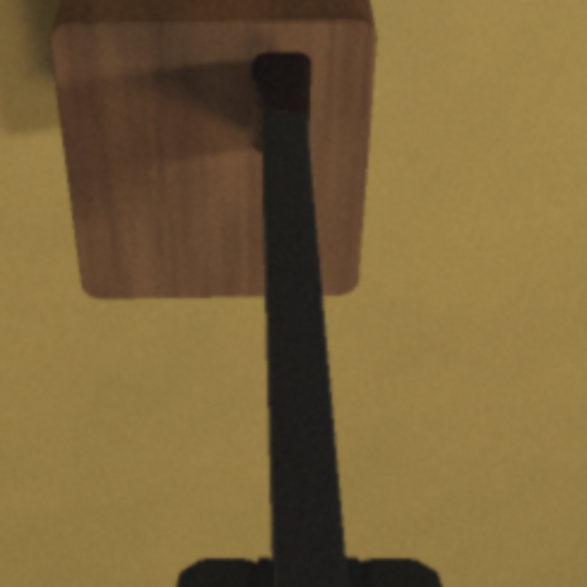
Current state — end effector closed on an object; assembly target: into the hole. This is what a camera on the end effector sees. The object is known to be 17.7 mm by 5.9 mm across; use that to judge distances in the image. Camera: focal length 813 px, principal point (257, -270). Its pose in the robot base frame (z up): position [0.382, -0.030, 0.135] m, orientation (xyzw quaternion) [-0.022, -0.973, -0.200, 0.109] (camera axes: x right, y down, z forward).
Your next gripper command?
It's lined up and straight, so push it straight in.
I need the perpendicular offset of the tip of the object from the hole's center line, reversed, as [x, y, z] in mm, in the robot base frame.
[0.0, 0.9, 0.0]
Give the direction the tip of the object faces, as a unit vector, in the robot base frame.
[-0.20, 0.00, -0.98]
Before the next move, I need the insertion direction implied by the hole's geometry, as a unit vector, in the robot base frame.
[-0.21, 0.00, -0.98]
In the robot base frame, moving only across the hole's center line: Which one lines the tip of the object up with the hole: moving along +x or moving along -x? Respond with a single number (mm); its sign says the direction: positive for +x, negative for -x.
0.0
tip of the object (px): (283, 157)
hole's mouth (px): (281, 104)
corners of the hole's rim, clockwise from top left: (251, 52), (312, 51), (308, 153), (252, 154)
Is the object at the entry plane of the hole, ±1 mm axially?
no
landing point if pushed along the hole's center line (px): (281, 100)
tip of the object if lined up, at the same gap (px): (284, 162)
